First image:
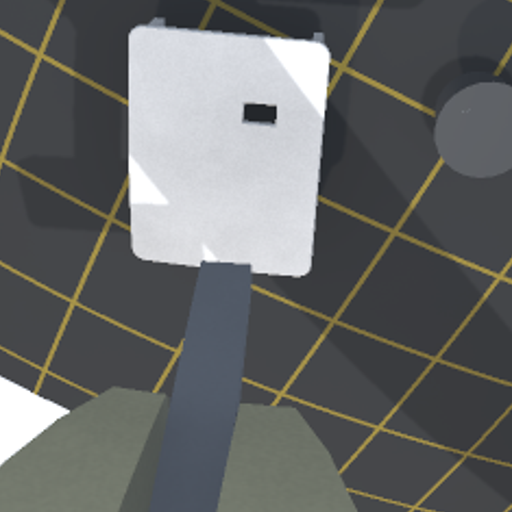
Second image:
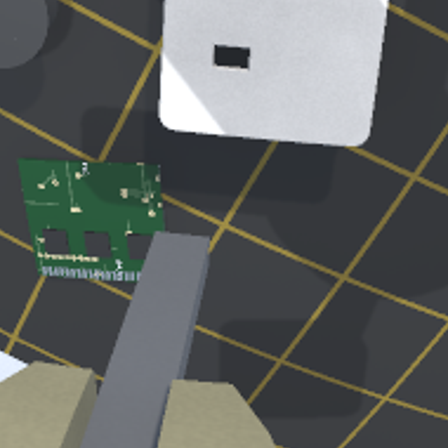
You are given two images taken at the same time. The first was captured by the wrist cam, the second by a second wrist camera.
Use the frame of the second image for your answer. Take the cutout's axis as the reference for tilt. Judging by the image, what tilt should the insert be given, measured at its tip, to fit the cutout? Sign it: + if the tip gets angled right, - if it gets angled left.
-2°

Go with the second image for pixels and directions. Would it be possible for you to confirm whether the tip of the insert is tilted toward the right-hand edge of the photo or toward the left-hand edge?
It is tilted toward the right-hand edge.

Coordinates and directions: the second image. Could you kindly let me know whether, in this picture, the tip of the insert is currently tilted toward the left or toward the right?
The tip is tilted toward the right.

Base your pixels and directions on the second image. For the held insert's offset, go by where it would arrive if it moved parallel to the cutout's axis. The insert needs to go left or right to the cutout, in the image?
Right

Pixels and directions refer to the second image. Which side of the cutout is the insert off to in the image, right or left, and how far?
Left, 1.3 mm

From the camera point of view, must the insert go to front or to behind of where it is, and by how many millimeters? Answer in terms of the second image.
To front, 2.7 mm
